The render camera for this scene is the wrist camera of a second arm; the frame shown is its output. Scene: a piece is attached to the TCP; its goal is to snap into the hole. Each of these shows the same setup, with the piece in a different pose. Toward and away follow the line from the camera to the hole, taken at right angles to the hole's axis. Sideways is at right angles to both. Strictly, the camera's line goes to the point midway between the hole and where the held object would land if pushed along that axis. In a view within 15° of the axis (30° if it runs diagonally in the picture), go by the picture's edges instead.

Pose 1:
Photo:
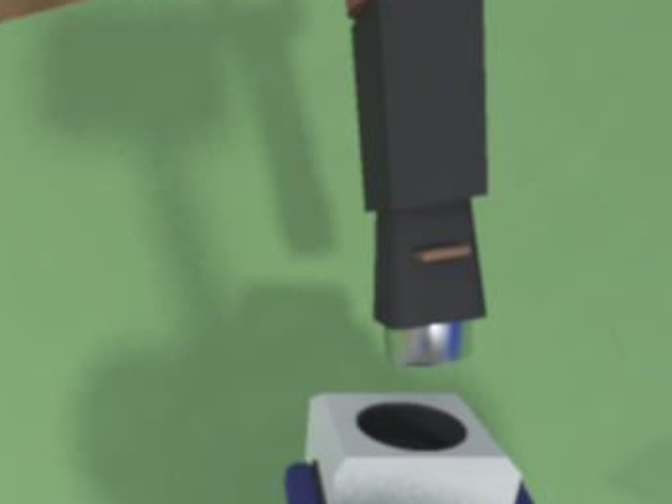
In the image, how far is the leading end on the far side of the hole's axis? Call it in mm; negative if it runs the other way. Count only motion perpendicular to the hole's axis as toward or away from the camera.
13.7
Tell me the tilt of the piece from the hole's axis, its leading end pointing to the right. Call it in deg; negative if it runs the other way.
12
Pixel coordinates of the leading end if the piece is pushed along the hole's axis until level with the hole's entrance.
[422, 395]

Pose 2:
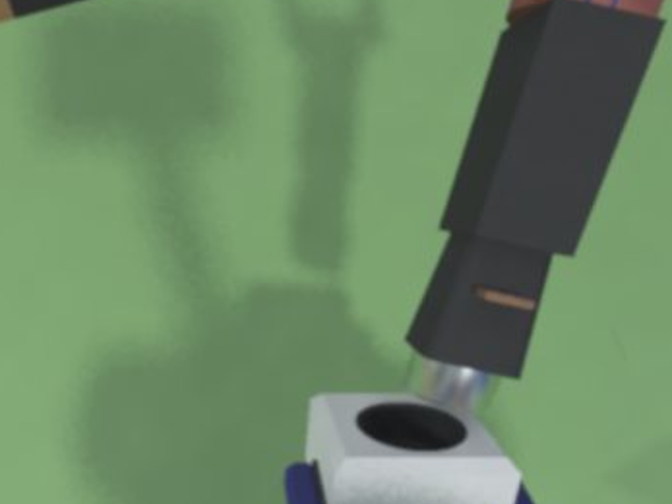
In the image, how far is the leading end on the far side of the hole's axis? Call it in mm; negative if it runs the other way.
5.2
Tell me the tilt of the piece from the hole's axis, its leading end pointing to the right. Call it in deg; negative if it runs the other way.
-8
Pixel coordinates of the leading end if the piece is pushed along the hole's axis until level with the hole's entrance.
[441, 417]

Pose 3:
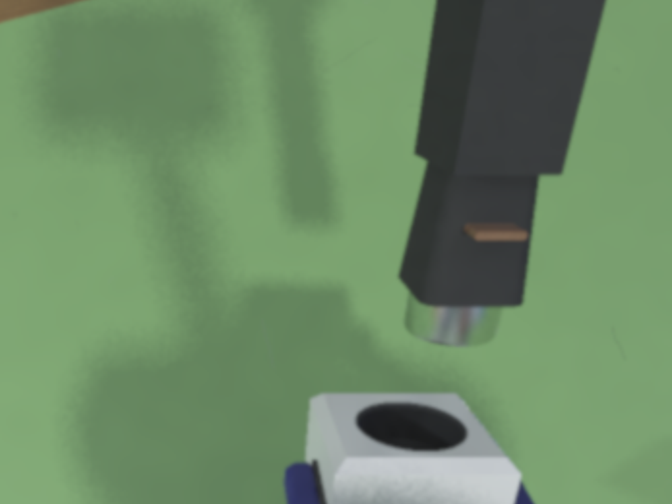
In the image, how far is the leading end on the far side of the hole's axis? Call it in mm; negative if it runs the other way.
9.0
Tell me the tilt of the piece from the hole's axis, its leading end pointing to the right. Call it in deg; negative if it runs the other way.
0
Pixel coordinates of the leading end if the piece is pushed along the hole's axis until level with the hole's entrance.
[434, 407]

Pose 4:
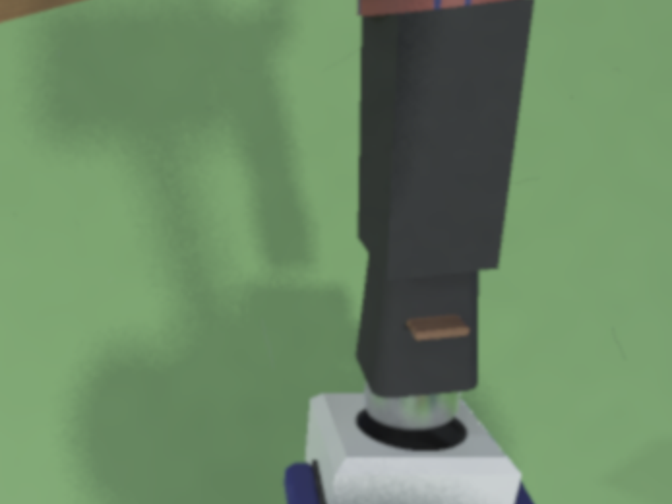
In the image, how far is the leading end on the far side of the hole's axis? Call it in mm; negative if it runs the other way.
-0.6
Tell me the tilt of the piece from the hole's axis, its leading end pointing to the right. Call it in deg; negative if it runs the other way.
4
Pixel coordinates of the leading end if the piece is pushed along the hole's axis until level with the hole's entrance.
[407, 426]

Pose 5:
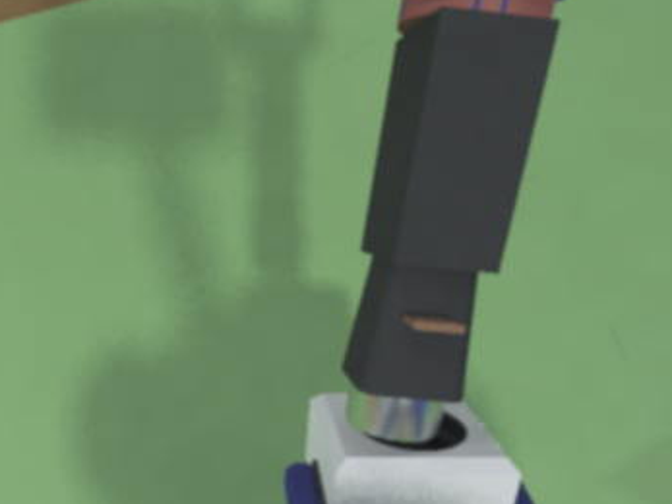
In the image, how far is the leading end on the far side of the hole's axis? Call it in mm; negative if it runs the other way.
-5.2
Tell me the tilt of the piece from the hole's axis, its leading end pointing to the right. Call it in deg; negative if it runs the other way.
-3
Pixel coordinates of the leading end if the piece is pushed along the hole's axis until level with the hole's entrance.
[388, 435]

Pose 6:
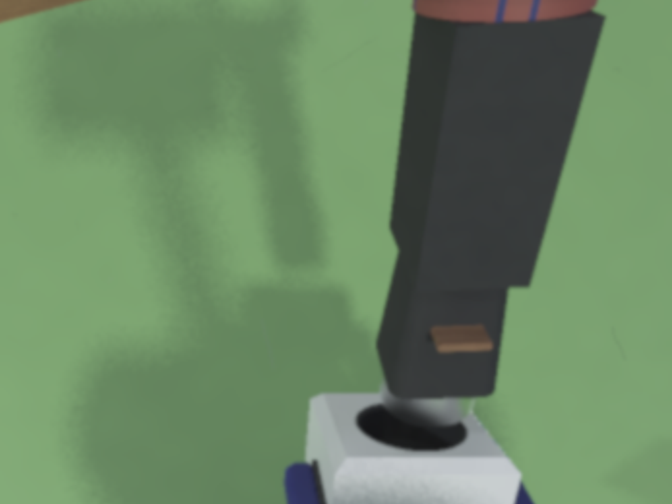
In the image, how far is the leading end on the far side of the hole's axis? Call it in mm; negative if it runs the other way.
1.6
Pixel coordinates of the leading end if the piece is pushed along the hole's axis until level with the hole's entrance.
[421, 422]

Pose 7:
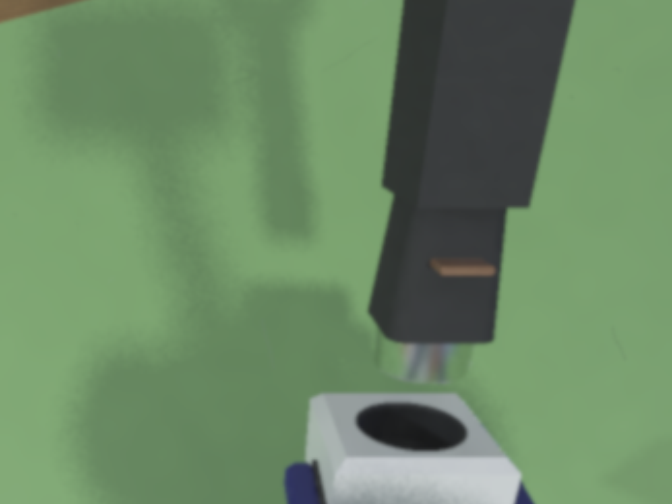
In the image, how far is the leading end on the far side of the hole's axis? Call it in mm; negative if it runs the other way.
0.0
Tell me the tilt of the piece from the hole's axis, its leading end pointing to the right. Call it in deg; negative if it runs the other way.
0
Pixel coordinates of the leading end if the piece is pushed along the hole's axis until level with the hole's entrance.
[410, 425]

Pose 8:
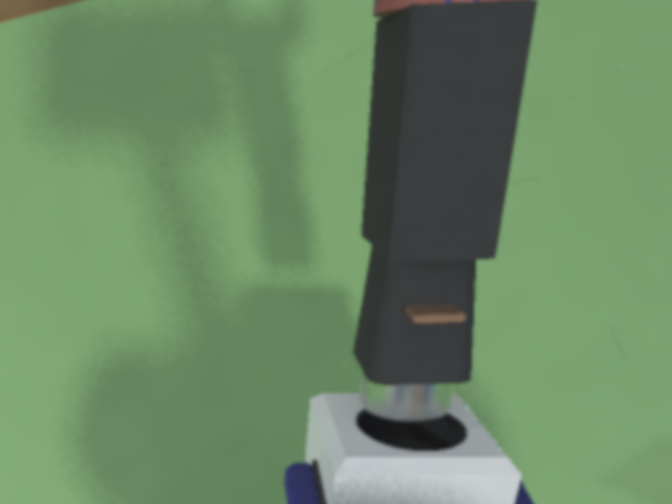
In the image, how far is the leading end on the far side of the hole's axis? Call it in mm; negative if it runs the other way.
1.3
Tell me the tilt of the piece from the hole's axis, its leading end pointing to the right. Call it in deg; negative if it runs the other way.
2
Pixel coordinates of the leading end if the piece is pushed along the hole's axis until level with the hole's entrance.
[401, 420]
